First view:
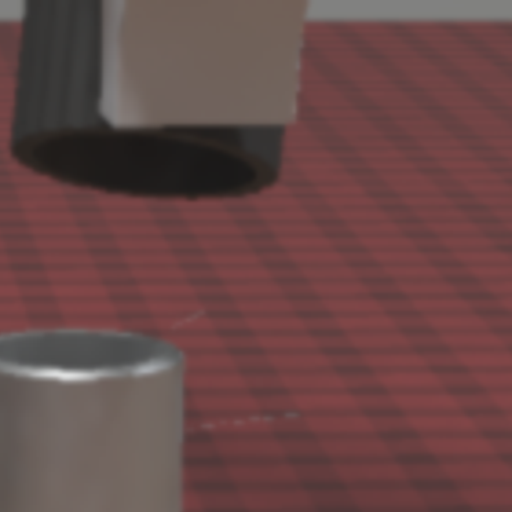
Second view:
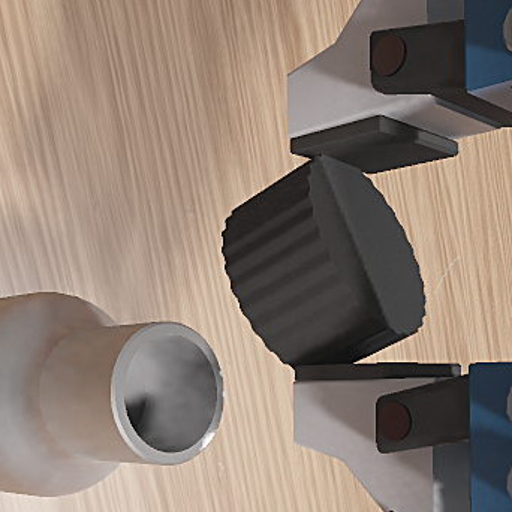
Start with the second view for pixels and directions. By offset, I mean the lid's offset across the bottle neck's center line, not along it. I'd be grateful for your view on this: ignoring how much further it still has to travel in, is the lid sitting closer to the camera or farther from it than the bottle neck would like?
farther

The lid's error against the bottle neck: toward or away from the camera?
Away

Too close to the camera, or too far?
Too far.

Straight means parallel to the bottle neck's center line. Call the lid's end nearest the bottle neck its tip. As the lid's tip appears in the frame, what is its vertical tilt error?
Tip tilted down

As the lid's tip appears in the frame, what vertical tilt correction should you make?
Tip tilted up

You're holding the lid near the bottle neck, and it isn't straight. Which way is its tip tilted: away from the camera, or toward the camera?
toward

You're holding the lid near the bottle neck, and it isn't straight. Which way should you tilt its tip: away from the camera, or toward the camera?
away

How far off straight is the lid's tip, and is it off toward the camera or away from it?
11°, toward the camera

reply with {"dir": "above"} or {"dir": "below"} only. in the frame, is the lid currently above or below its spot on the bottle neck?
{"dir": "above"}

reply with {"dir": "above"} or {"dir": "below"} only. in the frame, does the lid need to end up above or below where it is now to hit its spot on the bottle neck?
{"dir": "below"}

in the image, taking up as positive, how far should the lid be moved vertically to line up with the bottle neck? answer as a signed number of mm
-13.7 mm
